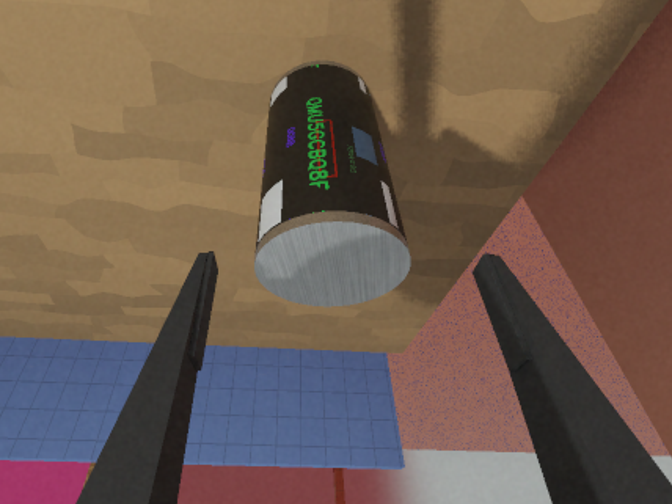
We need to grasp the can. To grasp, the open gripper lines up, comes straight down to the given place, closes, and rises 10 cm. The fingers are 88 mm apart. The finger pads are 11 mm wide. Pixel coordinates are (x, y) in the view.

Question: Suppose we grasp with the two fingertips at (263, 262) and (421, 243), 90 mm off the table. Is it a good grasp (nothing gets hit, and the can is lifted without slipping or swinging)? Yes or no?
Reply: No
